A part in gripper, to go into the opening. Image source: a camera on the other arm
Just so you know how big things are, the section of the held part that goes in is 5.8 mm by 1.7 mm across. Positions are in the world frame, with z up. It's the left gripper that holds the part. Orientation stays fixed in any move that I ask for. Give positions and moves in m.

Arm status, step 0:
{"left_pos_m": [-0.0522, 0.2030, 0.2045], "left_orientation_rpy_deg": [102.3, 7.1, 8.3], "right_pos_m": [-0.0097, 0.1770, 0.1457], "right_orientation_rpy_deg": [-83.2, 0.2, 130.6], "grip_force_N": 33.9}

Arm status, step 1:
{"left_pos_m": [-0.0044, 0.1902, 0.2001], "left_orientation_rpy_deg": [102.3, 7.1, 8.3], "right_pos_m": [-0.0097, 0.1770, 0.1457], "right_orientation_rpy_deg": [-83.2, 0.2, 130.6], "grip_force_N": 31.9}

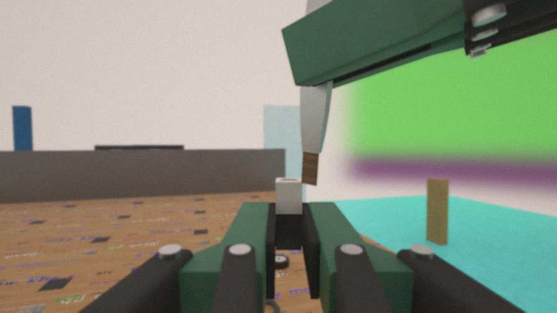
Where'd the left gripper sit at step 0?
[-0.0522, 0.2030, 0.2045]

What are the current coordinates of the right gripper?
[-0.0097, 0.1770, 0.1457]

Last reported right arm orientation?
[-83.2, 0.2, 130.6]
